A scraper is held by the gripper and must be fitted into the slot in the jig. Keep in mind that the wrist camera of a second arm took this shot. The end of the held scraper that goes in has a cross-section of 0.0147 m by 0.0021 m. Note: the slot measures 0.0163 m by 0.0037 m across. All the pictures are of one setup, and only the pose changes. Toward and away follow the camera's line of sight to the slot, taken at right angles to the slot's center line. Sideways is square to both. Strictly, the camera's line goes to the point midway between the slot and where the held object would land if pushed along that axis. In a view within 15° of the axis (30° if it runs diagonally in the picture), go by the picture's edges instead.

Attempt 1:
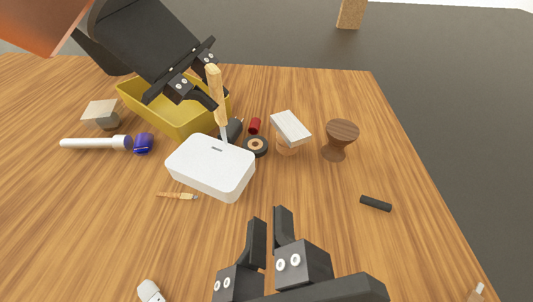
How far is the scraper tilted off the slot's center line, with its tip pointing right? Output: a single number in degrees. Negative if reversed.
-1
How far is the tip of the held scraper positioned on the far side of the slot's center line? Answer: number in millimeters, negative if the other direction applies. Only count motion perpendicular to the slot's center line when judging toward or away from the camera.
3.1
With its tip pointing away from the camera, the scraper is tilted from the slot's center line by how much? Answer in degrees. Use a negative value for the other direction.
5
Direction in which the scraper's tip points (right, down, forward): [-0.08, 0.59, 0.81]

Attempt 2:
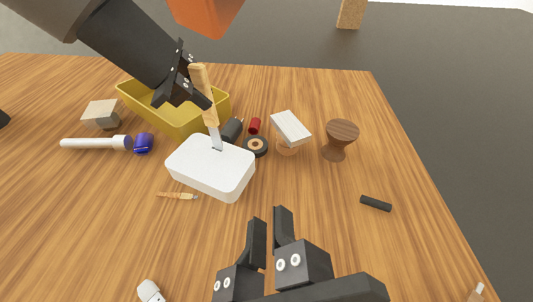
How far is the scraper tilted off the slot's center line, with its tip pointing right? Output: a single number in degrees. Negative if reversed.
1
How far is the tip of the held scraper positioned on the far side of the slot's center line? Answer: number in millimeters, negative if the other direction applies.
-2.9
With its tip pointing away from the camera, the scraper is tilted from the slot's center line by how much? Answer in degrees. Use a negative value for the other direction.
-7
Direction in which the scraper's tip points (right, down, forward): [0.03, 0.73, 0.68]

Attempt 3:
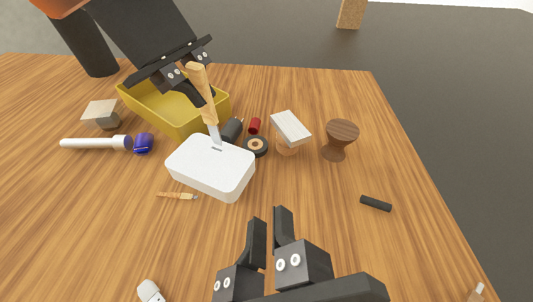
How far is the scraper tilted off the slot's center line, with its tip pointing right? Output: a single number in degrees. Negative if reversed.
2
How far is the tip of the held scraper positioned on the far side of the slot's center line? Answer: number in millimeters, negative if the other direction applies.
0.7
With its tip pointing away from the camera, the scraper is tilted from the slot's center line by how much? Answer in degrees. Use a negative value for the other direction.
1
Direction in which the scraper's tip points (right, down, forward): [-0.01, 0.62, 0.78]

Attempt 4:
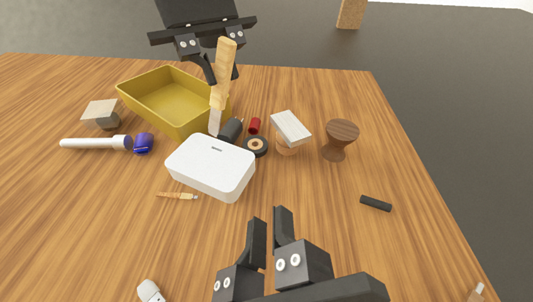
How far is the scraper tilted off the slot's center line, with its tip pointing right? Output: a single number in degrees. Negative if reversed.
-18
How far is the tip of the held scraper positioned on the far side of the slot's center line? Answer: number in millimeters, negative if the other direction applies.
-1.5
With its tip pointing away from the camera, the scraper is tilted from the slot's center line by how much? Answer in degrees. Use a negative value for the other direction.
-3
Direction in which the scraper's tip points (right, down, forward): [-0.31, 0.73, 0.61]

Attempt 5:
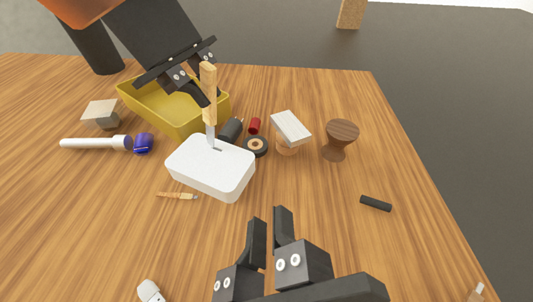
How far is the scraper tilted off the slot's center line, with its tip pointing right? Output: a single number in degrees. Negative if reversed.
-9
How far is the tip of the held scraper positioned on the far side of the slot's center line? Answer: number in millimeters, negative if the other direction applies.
4.4
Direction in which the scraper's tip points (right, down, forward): [-0.19, 0.66, 0.72]

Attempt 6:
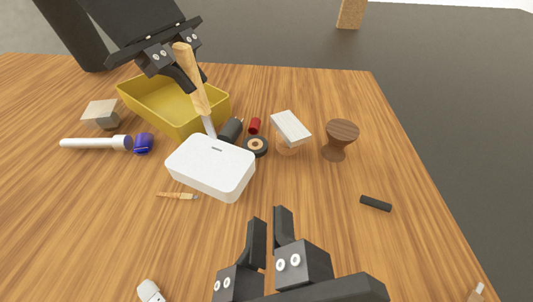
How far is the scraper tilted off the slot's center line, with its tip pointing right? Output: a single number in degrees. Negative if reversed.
3
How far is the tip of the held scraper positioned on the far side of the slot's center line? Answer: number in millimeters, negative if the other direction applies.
-2.4
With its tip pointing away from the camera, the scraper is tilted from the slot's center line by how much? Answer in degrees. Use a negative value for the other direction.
-4
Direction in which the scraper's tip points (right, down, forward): [0.04, 0.69, 0.73]
